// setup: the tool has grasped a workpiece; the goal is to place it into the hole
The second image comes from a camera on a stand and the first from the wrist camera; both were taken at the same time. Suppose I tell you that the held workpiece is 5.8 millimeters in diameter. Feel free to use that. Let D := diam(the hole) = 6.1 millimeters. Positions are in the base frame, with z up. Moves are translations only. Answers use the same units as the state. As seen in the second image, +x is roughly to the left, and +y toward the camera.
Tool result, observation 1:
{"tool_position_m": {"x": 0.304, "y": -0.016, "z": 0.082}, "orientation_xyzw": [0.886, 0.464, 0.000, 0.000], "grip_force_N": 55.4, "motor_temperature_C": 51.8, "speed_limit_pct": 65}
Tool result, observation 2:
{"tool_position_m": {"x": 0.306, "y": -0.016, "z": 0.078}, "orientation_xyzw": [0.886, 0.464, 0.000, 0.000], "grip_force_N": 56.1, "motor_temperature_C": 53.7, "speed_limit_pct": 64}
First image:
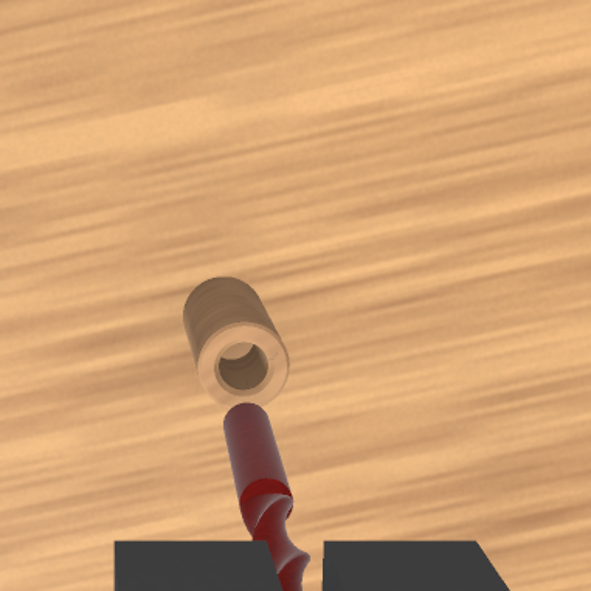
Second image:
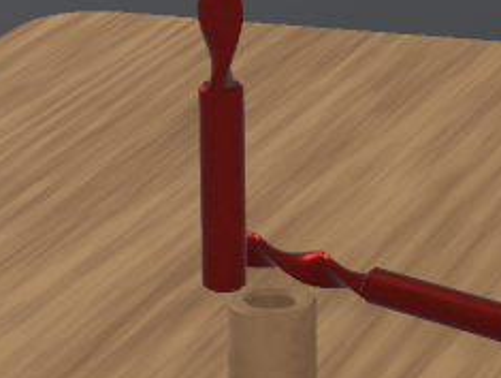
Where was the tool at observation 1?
{"x": 0.304, "y": -0.016, "z": 0.082}
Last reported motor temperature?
53.7 C
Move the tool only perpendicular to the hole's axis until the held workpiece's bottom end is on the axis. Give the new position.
{"x": 0.300, "y": -0.012, "z": 0.078}
